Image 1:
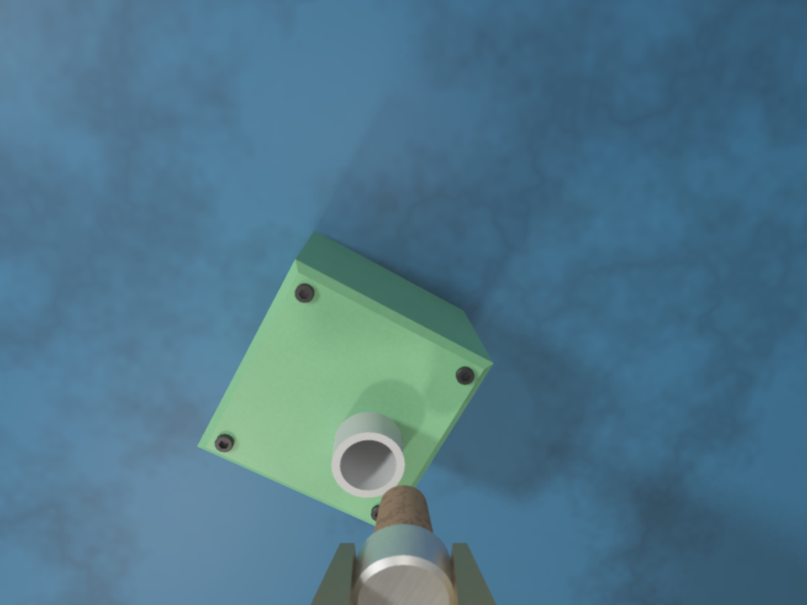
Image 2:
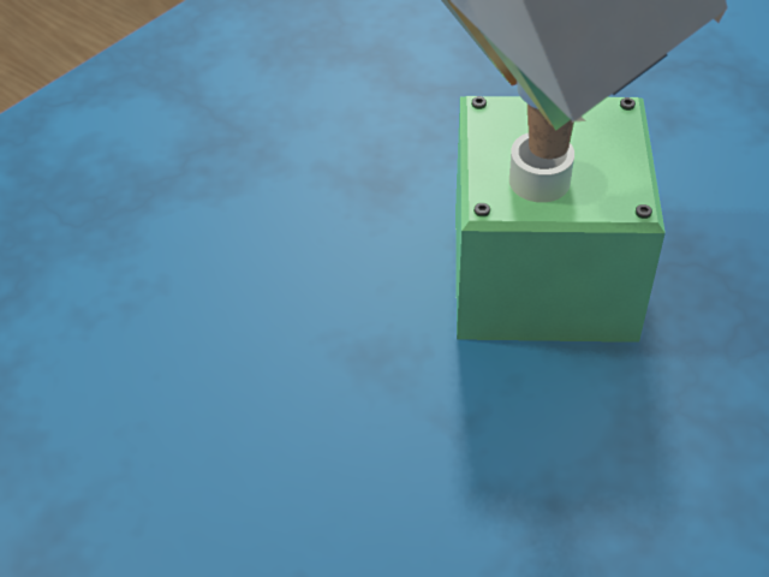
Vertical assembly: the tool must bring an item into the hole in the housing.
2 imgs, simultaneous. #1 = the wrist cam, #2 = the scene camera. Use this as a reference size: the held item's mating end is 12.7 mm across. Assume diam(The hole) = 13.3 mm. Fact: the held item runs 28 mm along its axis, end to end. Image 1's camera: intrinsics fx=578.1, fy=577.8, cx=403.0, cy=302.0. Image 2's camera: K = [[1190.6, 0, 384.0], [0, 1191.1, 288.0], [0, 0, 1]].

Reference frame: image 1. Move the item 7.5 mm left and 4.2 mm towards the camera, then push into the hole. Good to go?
No. Tilt the item's back end 3 degrees right, pivoting on its tip. Then make that move, and guide it straight in.
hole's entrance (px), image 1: [368, 465]
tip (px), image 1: [403, 505]
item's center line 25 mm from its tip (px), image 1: [403, 590]
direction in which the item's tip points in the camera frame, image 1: [0.00, -0.26, 0.96]
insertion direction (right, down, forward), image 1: [-0.06, -0.26, 0.96]
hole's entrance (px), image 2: [542, 152]
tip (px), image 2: [549, 145]
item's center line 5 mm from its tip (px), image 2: [550, 130]
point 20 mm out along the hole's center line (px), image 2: [549, 95]
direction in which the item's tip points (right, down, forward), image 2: [0.05, 0.68, 0.73]
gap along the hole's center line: 10.4 mm
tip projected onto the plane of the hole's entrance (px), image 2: [545, 174]
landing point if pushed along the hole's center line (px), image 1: [401, 479]

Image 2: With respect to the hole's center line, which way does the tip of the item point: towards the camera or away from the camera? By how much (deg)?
towards, 2 degrees

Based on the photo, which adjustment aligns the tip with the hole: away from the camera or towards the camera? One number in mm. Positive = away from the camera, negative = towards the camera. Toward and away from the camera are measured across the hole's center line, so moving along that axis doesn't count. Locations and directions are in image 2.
8.5
